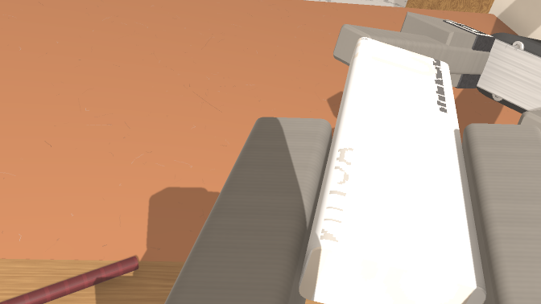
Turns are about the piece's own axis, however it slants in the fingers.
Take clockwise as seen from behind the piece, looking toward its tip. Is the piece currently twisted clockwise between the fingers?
yes
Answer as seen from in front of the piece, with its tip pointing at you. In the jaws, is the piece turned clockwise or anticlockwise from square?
anticlockwise
